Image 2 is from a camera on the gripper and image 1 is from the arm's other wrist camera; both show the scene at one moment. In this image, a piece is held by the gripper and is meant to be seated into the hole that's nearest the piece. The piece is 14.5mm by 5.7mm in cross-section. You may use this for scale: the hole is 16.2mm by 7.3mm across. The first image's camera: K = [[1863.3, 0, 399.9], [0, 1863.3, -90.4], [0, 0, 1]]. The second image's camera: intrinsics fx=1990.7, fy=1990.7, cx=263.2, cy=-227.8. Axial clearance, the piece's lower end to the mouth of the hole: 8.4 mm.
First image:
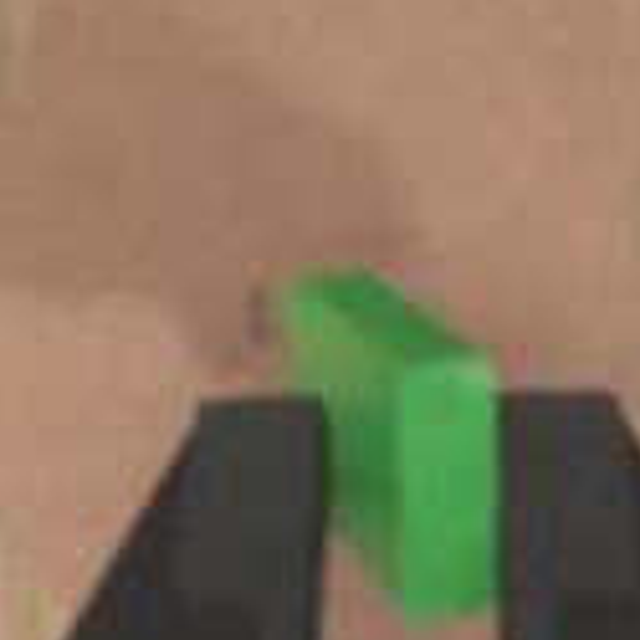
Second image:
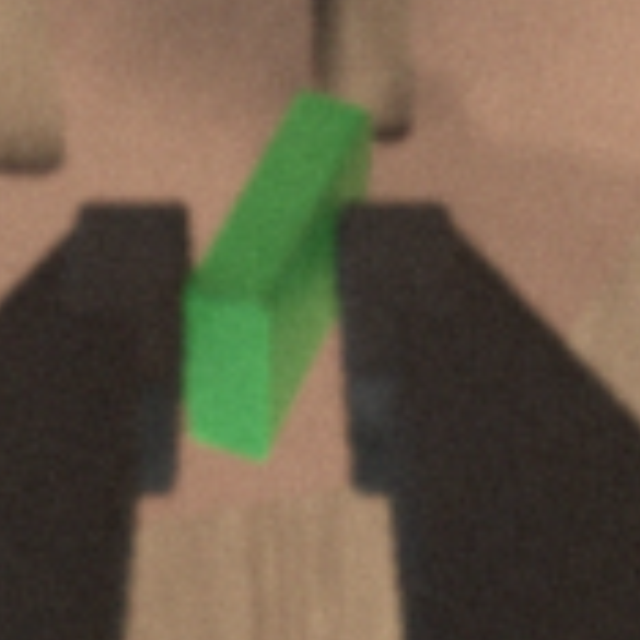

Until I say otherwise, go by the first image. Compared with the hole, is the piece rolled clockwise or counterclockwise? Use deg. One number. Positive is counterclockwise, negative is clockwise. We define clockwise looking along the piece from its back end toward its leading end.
-3
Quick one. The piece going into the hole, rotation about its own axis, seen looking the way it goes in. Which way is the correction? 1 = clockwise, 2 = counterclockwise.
2
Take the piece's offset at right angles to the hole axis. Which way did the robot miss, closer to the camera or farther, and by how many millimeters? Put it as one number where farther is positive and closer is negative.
-3.1 mm
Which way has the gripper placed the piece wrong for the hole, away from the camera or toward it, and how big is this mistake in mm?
Toward the camera, 3.1 mm.
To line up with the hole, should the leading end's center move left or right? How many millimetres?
left, 1.7 mm
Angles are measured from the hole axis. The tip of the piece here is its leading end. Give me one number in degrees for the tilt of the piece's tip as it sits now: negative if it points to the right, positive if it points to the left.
+14°
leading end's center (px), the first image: x=333, y=381
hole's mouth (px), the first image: x=308, y=389
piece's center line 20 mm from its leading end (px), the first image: x=451, y=492
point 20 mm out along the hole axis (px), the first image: x=331, y=505
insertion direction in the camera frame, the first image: [-0.11, -0.08, 0.99]
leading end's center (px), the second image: x=334, y=172
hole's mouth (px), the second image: x=361, y=60
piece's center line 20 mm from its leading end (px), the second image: x=224, y=379
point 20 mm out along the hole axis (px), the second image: x=334, y=259
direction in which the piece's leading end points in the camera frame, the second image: [0.37, -0.50, 0.78]
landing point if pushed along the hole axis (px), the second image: x=345, y=94
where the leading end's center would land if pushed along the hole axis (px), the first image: x=323, y=340
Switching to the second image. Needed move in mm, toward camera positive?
3.5 mm
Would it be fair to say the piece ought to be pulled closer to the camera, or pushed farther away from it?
pulled
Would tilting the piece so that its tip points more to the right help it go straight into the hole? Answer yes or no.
no
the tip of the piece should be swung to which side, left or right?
left
